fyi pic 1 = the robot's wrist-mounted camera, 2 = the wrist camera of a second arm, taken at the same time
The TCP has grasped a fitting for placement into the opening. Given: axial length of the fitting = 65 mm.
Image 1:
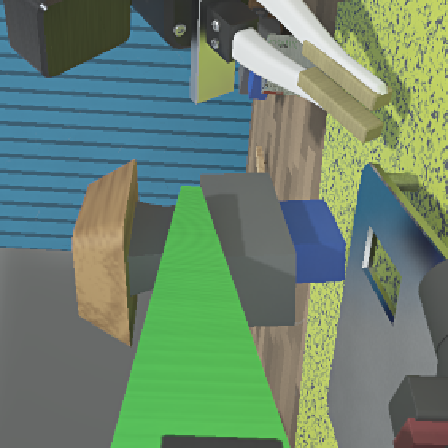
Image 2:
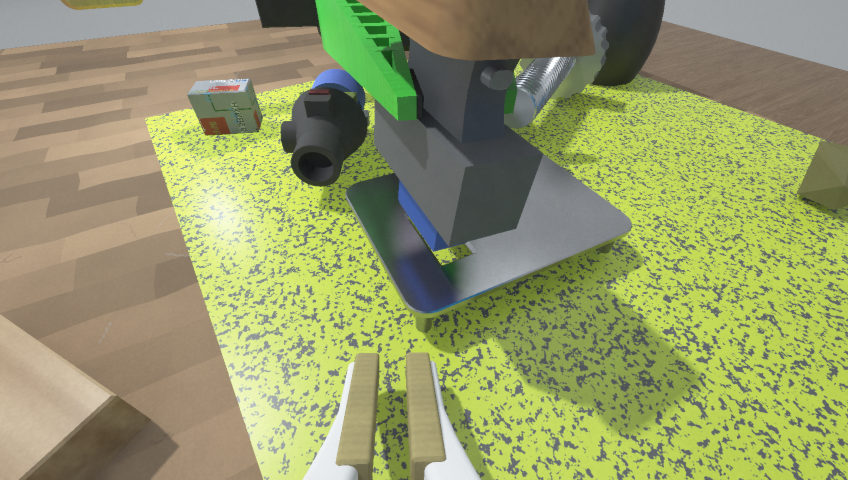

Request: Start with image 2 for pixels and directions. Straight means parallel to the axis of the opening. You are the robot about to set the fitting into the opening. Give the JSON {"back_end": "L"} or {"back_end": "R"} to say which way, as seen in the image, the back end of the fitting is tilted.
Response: {"back_end": "R"}
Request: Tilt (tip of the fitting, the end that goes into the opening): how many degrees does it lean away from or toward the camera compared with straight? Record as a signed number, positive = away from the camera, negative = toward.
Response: -3°
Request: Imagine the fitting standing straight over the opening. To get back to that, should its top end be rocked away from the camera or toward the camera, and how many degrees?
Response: Toward the camera, 3 degrees.
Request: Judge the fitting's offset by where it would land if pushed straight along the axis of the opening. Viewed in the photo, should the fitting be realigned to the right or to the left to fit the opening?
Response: Right
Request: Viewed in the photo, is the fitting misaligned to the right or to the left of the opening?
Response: Left
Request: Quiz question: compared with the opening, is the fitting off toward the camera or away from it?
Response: Toward it
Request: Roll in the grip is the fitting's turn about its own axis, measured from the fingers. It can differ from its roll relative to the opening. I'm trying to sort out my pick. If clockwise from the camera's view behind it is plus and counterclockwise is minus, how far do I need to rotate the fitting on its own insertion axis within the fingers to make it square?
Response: 16°
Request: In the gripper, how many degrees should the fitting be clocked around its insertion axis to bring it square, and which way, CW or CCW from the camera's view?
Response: 16° CW
